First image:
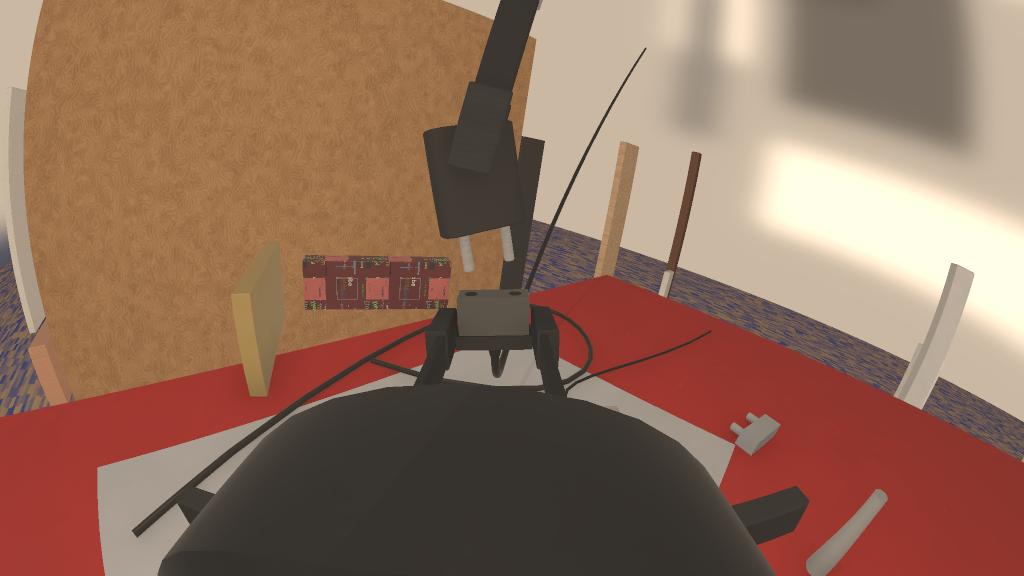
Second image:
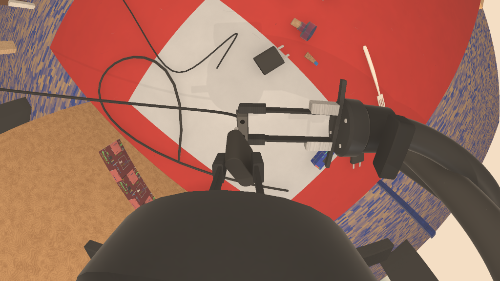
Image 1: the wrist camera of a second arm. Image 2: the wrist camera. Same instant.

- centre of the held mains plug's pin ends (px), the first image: [490, 265]
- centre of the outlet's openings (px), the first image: [493, 293]
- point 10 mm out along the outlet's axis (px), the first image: [492, 271]
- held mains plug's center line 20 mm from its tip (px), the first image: [482, 219]
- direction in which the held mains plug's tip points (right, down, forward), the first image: [0.14, 0.94, 0.32]
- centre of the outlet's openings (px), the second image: [242, 129]
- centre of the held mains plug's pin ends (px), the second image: [240, 134]
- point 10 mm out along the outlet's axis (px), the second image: [242, 133]
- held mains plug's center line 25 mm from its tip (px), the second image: [240, 148]
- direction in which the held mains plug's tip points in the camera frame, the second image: [-0.04, -0.58, 0.81]
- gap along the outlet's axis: 12 mm
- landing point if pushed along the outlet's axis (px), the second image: [240, 130]
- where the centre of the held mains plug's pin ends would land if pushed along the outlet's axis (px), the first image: [490, 291]

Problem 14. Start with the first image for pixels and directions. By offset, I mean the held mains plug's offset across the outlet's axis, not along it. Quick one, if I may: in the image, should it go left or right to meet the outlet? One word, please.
right

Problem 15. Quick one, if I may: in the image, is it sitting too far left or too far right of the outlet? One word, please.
left

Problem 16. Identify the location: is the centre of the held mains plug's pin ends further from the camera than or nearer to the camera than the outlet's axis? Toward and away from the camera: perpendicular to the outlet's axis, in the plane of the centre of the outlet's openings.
further

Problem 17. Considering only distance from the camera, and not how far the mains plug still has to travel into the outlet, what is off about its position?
It is too far from the camera

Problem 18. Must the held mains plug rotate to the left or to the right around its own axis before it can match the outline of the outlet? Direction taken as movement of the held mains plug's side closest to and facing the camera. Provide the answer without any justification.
left

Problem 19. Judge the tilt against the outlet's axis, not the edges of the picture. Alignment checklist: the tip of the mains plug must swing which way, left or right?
left

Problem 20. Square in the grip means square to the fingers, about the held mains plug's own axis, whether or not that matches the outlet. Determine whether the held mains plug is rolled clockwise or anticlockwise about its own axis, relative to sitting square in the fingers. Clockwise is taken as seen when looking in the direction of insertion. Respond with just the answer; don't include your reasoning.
anticlockwise
